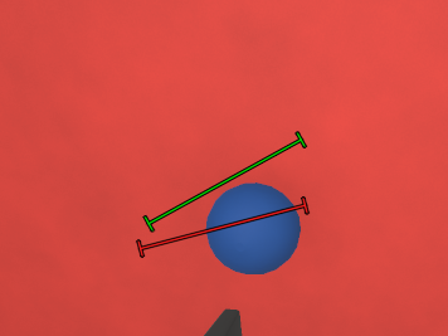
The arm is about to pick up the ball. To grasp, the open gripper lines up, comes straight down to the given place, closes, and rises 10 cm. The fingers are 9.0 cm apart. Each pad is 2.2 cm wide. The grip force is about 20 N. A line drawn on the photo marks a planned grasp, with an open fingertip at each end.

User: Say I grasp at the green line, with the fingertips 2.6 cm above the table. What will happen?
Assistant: It slips out as the fingers close.
